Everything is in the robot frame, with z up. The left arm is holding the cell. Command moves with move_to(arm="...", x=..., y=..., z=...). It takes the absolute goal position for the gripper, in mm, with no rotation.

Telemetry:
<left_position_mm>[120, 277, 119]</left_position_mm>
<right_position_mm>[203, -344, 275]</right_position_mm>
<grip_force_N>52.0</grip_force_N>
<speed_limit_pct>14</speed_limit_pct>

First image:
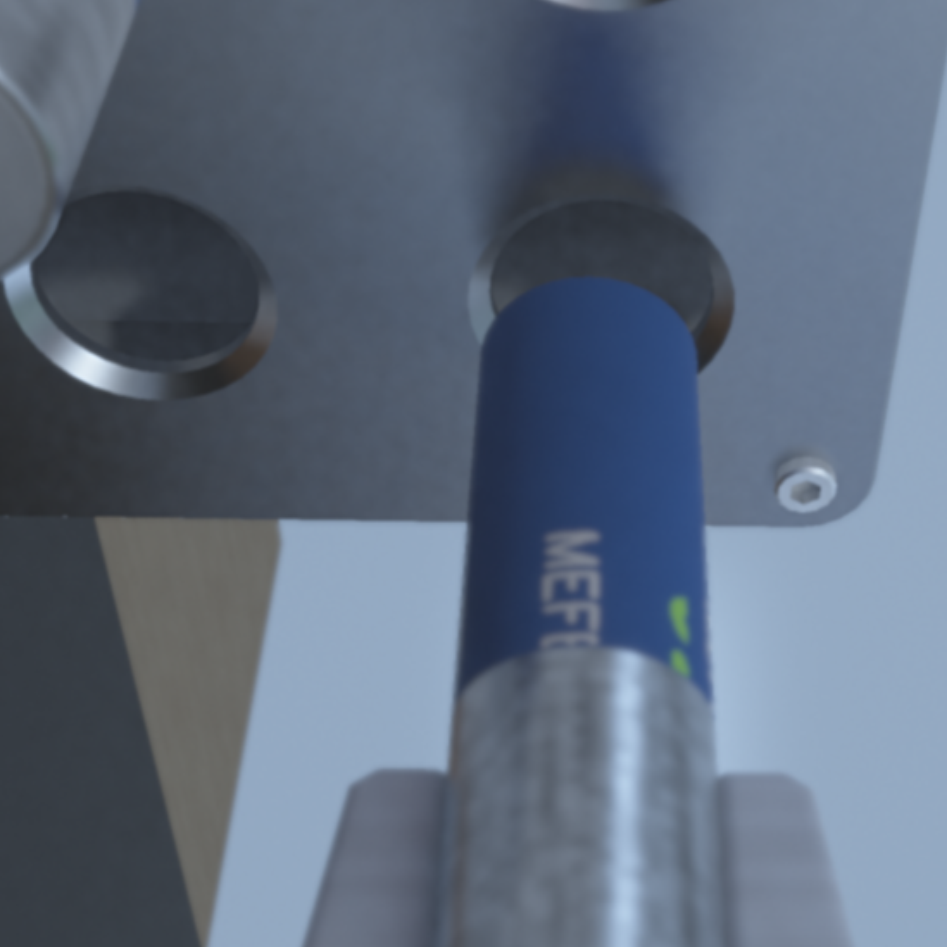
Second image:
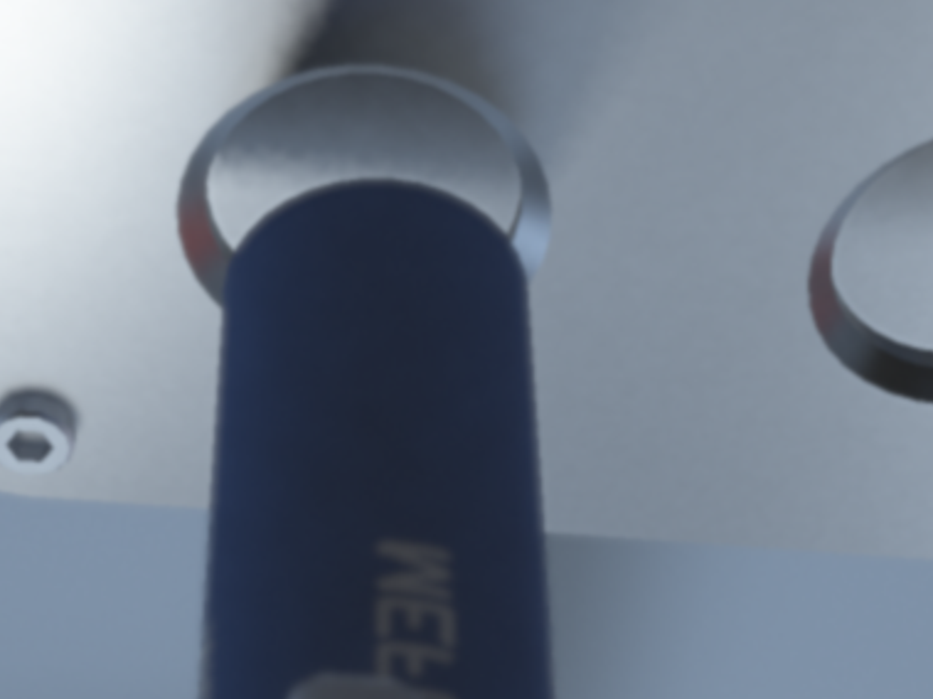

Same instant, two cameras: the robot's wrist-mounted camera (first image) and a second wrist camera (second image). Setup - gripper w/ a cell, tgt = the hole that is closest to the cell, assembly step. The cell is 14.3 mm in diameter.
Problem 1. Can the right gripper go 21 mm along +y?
move_to(arm="right", x=203, y=-323, z=275)
